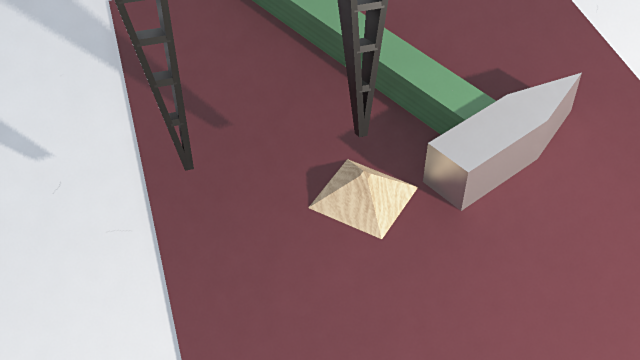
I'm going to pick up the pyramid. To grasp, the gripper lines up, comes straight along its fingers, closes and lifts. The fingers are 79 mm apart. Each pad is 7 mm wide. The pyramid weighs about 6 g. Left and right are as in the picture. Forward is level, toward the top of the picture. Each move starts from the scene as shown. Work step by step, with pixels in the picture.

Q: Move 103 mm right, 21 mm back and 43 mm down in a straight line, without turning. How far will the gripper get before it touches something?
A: Path of the gripper's tip: (276, 150) to (488, 248)
Height above the table: 40 mm to -4 mm
After 46 mm, a finger hits the hammer at (448, 157).
Answer: About 46 mm

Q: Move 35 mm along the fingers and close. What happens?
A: Open fingertips: (204, 236) and (363, 203)
Their height above the table: 8 mm
Way in: a finger hits the pyramid at (367, 182).
Answer: A finger hits the pyramid on the way in.

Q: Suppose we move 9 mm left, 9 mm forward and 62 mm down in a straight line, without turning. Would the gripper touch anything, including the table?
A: Path of the gripper's tip: (276, 150) to (261, 225)
Height above the table: 40 mm to -22 mm
After 31 mm, a finger hits the pyramid at (354, 174).
Answer: Yes.

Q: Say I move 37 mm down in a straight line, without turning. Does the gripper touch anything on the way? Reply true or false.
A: Path of the gripper's tip: (276, 150) to (277, 205)
Height above the table: 40 mm to 2 mm
After 25 mm, a finger hits the pyramid at (363, 172).
Answer: true
